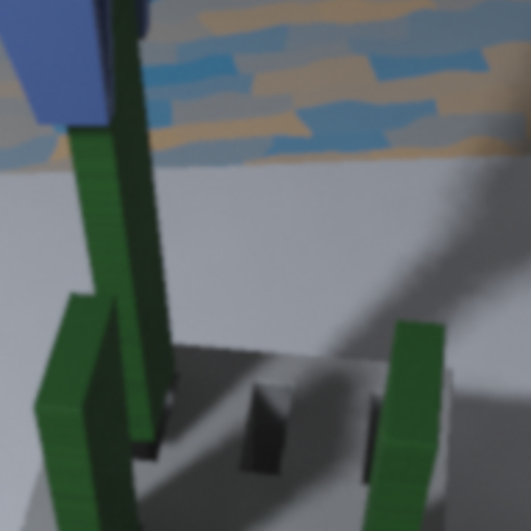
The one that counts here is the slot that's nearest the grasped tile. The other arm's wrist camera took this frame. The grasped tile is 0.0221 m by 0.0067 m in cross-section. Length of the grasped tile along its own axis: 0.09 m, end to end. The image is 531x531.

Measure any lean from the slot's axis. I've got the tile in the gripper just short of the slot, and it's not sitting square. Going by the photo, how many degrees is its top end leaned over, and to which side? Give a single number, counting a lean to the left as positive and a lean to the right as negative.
3°

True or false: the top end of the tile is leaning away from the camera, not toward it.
True
